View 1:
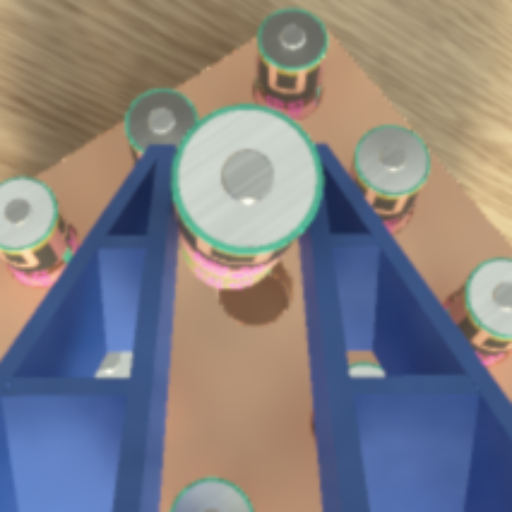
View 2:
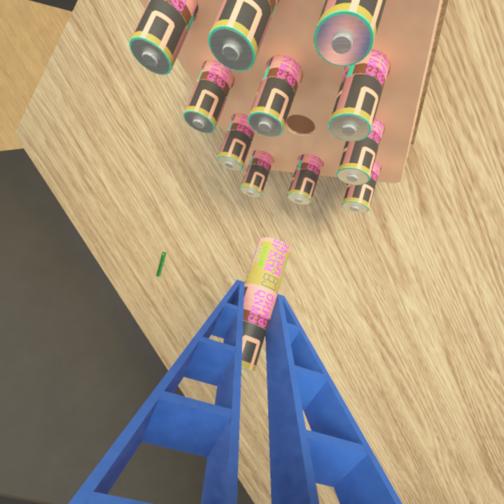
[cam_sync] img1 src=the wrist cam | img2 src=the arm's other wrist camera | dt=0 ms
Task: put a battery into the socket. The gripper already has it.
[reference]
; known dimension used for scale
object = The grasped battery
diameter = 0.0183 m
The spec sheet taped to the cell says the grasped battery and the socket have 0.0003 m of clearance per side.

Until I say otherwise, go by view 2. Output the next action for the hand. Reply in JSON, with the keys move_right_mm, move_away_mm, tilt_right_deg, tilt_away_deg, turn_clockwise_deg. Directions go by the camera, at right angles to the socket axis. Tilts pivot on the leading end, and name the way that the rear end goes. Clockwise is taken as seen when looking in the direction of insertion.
{"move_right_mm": -7.7, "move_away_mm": 9.0, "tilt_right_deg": 0, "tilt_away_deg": 10, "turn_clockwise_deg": 0}
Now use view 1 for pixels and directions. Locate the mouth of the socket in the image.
[255, 287]
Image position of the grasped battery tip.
[230, 237]
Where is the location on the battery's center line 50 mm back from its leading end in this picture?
[242, 195]
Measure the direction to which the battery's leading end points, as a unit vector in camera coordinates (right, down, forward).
[-0.03, 0.31, 0.95]
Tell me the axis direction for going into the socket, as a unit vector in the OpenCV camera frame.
[0.01, 0.48, 0.88]
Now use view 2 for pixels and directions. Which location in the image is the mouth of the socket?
[300, 125]
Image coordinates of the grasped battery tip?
[274, 245]
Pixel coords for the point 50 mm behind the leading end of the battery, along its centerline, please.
[246, 334]
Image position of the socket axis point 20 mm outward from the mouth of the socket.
[290, 153]
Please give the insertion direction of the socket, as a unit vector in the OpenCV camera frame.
[0.31, -0.93, 0.18]
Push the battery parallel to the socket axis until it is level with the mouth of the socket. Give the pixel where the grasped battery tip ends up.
[314, 120]
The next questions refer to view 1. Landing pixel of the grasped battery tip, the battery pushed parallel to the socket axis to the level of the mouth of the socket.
[233, 328]
